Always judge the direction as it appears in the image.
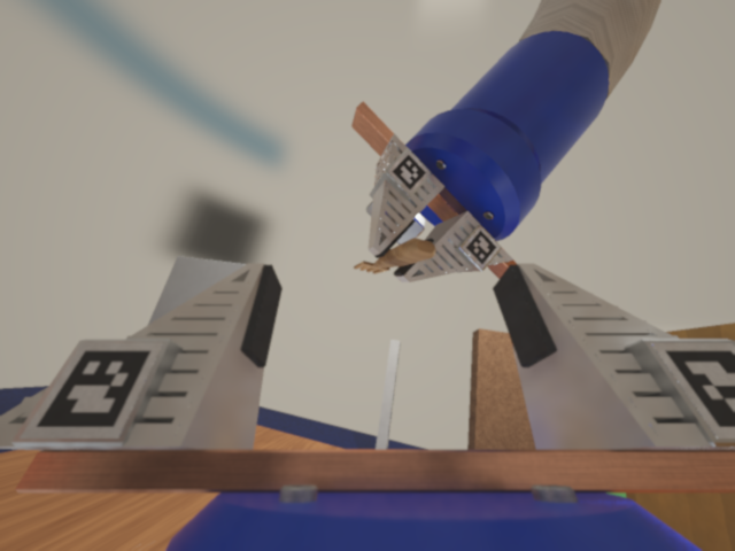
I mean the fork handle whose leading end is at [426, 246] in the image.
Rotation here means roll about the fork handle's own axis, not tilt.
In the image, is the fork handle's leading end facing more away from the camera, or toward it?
toward

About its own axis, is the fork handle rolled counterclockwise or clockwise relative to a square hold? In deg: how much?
counterclockwise, 29°
